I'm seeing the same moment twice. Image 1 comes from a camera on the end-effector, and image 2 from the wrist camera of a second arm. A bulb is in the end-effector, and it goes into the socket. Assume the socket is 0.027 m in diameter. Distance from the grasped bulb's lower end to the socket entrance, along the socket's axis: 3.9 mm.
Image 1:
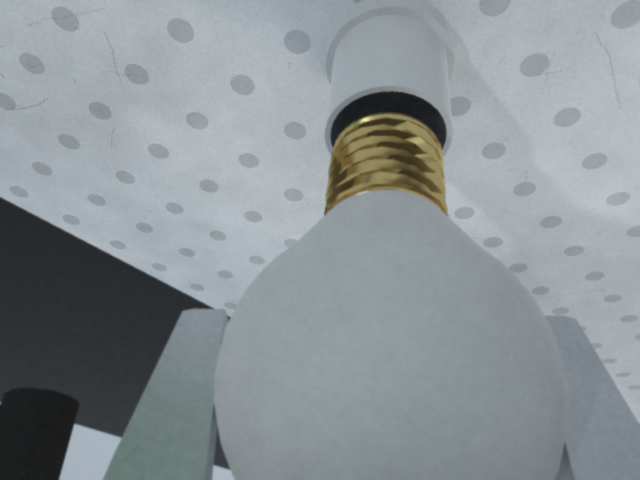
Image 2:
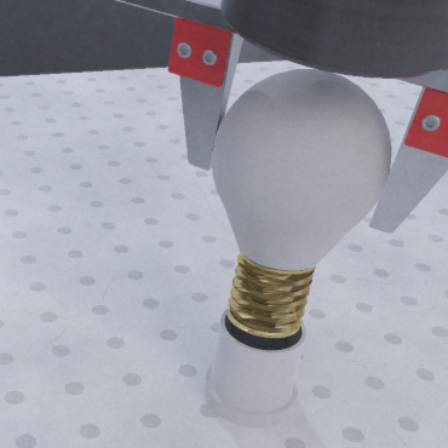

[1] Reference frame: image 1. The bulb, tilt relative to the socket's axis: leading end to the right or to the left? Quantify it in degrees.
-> 0.3° left
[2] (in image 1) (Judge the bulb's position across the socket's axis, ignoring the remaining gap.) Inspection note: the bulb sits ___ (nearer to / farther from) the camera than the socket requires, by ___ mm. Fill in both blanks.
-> Farther from, 2.0 mm
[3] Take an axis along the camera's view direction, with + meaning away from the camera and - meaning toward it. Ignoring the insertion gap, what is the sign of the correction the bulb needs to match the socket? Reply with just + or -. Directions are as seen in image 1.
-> -
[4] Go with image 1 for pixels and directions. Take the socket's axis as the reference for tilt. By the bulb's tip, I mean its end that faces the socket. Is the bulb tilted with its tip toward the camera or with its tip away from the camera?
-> It's tilted 6.6° with its tip away from the camera.
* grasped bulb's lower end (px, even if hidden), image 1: [385, 156]
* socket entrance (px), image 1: [387, 138]
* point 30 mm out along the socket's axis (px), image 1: [385, 242]
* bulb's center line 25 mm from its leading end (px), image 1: [384, 234]
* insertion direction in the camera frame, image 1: [0.10, -0.82, 0.57]
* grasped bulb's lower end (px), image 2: [263, 319]
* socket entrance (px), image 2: [263, 325]
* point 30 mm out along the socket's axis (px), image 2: [278, 252]
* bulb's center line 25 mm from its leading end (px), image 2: [277, 254]
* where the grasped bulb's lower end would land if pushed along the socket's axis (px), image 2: [261, 328]
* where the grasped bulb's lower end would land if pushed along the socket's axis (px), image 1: [386, 144]
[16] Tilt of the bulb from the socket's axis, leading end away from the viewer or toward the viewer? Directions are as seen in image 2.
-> toward
